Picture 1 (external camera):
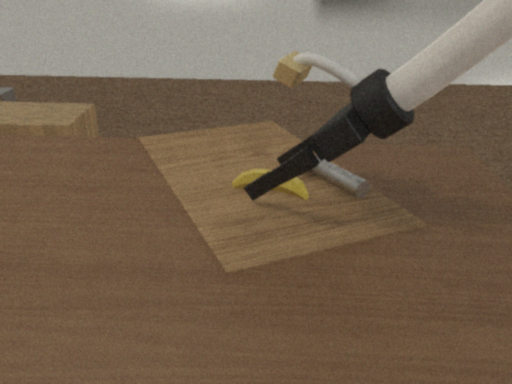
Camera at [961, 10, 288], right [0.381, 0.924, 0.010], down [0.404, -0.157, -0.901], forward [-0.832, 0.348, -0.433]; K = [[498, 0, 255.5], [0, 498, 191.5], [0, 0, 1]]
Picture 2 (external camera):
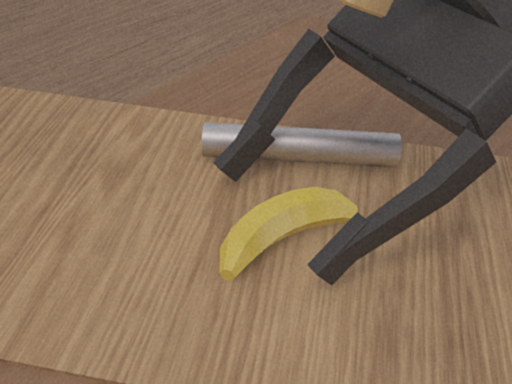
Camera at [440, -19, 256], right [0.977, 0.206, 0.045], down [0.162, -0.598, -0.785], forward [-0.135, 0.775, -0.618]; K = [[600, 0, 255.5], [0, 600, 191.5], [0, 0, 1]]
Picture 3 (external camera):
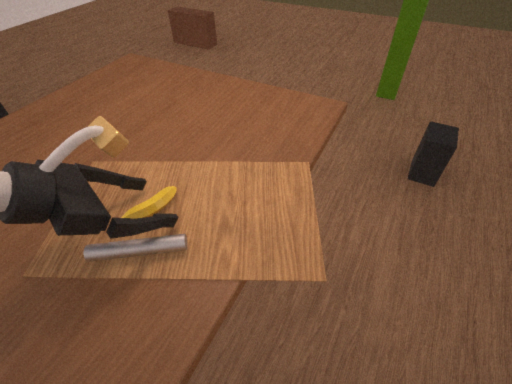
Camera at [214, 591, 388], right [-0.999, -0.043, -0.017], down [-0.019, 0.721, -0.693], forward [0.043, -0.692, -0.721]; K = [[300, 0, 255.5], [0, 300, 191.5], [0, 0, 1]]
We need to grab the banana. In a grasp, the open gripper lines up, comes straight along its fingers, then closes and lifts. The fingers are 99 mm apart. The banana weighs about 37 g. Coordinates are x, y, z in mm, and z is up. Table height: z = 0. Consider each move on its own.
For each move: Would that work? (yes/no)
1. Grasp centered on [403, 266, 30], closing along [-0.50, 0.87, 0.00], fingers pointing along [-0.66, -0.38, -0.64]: no
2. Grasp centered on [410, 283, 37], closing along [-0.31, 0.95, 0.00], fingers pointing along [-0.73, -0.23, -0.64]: no
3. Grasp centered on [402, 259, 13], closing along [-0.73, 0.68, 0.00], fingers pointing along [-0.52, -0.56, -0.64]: yes
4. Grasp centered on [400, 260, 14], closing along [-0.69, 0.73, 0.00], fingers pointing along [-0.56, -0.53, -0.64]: yes
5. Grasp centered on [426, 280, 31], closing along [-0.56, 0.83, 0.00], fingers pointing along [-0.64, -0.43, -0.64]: no
